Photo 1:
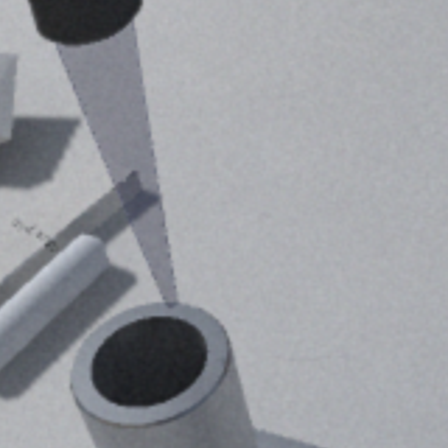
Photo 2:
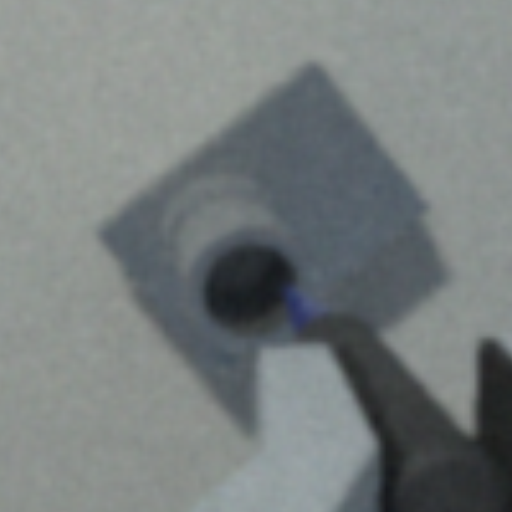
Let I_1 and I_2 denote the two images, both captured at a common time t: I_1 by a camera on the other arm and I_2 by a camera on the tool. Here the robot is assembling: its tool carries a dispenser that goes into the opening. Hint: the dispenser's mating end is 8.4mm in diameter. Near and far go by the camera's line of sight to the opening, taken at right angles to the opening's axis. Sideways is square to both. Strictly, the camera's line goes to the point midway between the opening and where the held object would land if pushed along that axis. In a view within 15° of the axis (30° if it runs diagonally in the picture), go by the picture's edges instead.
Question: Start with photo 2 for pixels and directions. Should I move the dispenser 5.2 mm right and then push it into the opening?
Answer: No. That move goes the wrong way. Move the dispenser 5.2 mm left. Then guide it straight in.
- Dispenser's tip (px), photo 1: [172, 303]
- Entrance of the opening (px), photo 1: [148, 360]
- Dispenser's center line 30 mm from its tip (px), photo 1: [114, 105]
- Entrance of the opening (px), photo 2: [251, 291]
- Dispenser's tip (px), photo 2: [290, 291]
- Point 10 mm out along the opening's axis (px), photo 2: [258, 304]
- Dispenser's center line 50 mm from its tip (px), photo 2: [346, 373]
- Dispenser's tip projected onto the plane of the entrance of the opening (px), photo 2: [285, 283]
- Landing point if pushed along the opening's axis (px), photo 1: [182, 337]

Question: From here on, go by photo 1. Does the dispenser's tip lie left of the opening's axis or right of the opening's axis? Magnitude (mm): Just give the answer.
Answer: Right, 4.9 mm

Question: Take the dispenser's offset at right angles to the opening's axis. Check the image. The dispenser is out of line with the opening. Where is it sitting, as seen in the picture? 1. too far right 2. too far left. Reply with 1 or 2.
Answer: 1
